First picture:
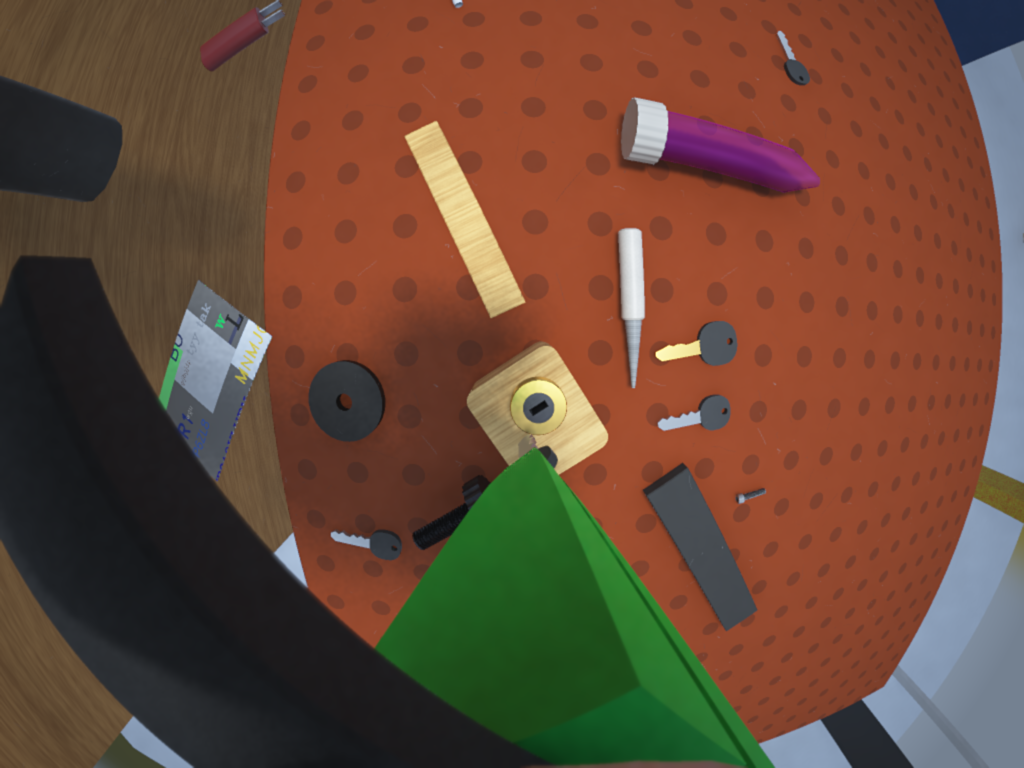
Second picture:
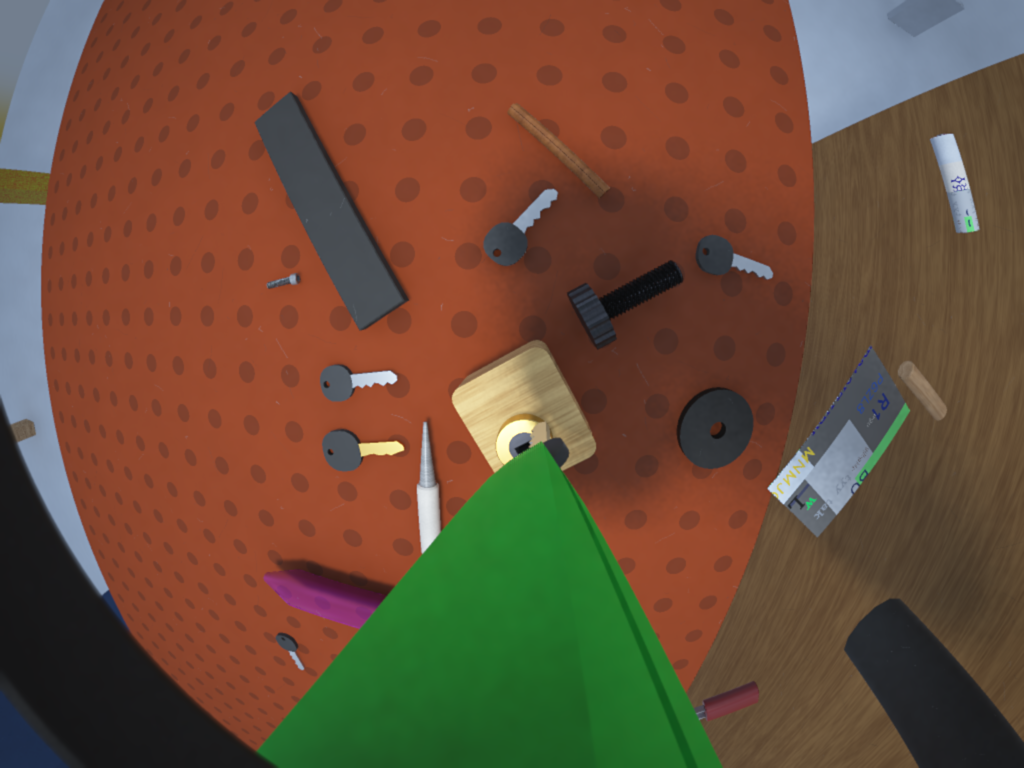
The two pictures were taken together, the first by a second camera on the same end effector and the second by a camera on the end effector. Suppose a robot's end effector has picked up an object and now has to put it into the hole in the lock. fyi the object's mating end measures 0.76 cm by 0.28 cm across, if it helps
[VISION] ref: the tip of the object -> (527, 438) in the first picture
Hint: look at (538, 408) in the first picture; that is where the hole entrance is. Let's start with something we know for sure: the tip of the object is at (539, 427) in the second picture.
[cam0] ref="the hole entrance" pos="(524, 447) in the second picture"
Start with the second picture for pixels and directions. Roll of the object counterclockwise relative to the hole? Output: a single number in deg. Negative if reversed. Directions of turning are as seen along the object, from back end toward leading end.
5
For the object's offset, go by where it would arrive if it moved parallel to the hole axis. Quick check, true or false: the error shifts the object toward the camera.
True
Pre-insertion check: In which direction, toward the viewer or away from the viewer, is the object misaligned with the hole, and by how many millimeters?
Toward the viewer, 11.3 mm
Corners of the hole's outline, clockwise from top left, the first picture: (528, 410), (544, 399), (548, 406), (532, 416)
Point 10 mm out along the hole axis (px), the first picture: (540, 413)
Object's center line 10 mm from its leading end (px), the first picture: (528, 446)
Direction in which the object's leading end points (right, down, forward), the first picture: [0.00, -0.17, 0.98]
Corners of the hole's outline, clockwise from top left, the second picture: (514, 448), (531, 439), (535, 446), (517, 454)
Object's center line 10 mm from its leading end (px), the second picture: (539, 435)
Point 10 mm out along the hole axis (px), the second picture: (523, 456)
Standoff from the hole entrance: 0.0064 m
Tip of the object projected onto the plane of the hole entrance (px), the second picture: (539, 422)
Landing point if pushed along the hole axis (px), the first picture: (526, 434)
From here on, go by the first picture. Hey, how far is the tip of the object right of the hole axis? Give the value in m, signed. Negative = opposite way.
-0.0071
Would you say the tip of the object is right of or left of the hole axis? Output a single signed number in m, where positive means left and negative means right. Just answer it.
0.0071
